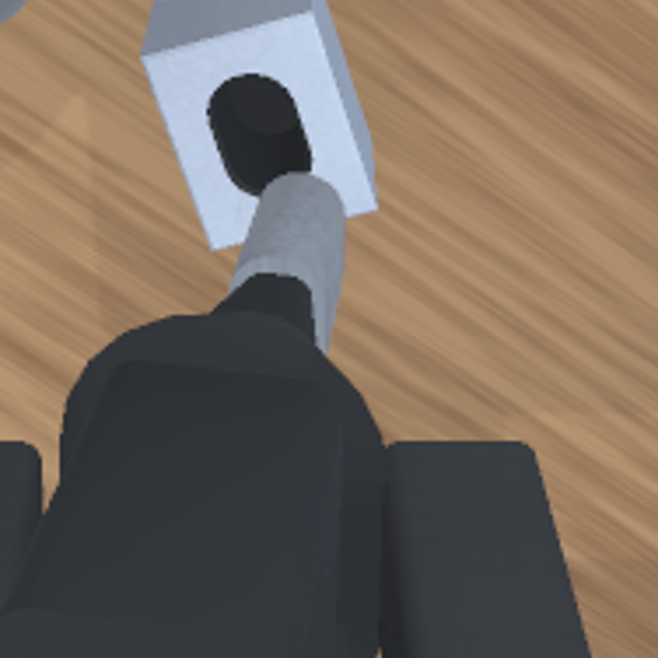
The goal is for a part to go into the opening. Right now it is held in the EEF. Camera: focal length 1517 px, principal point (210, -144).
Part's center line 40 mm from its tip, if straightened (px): (298, 632)
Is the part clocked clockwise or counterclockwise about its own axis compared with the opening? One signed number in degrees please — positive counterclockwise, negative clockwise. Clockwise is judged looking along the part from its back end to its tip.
-18
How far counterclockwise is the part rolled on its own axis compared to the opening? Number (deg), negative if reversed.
-18
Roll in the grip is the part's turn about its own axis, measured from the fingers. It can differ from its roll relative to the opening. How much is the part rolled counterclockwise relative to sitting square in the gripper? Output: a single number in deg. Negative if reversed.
-1
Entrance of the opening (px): (259, 136)
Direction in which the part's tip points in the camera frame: [0.19, -0.22, 0.96]
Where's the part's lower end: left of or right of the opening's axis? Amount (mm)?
Right, 3.9 mm
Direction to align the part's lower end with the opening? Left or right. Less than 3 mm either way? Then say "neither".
Left
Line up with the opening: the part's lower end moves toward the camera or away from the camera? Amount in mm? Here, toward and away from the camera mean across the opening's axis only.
Away, 1.4 mm
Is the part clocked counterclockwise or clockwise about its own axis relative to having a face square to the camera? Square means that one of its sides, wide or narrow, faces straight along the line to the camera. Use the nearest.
Counterclockwise
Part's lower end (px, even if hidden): (301, 238)
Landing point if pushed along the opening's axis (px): (302, 125)
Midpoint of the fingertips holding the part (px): (209, 517)
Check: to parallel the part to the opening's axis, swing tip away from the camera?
No
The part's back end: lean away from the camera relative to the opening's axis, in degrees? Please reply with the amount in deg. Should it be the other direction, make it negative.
-5
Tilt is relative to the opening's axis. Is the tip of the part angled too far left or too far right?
Too far right
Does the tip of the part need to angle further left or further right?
Further left
